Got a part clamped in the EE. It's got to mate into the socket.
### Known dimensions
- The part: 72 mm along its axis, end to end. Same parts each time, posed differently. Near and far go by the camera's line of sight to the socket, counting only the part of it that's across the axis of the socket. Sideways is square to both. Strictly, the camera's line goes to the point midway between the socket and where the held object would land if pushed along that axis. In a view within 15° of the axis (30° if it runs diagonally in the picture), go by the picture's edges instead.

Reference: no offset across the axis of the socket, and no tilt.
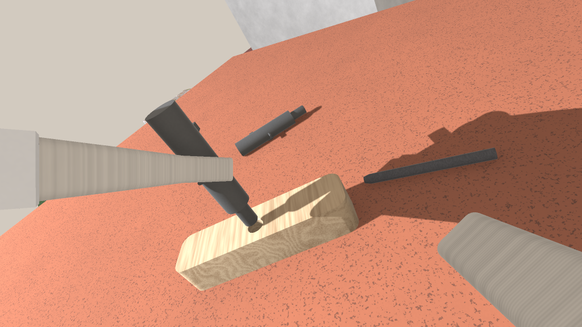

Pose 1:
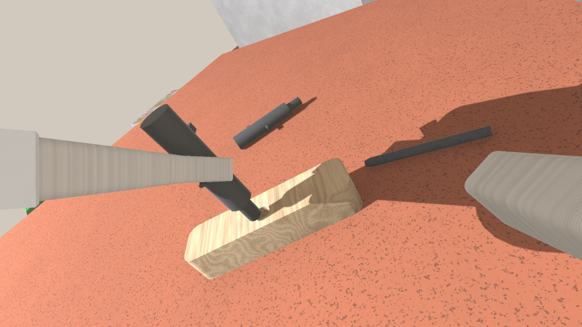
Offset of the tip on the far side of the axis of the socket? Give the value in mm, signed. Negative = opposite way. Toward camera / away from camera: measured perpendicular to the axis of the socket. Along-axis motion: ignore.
-1.6

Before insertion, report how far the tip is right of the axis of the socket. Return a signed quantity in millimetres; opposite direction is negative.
-4.0

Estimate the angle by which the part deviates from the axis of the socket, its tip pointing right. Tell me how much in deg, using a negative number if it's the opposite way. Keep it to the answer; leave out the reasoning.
3.6
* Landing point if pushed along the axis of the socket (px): [257, 218]
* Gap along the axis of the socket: 2.4 mm

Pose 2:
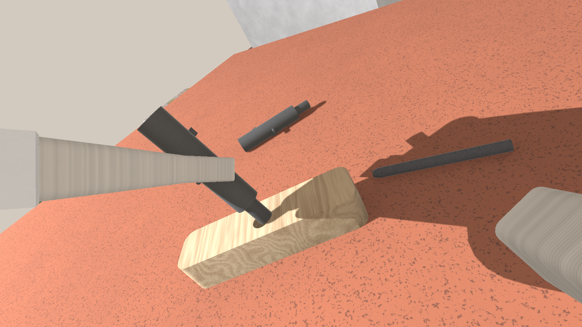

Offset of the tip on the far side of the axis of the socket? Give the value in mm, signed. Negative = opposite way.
-2.6

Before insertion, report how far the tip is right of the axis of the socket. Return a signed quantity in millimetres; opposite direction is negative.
3.0

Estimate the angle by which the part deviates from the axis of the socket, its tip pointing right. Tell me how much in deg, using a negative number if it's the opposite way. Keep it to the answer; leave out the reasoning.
10.2
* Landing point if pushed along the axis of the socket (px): [267, 219]
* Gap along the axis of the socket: 1.1 mm
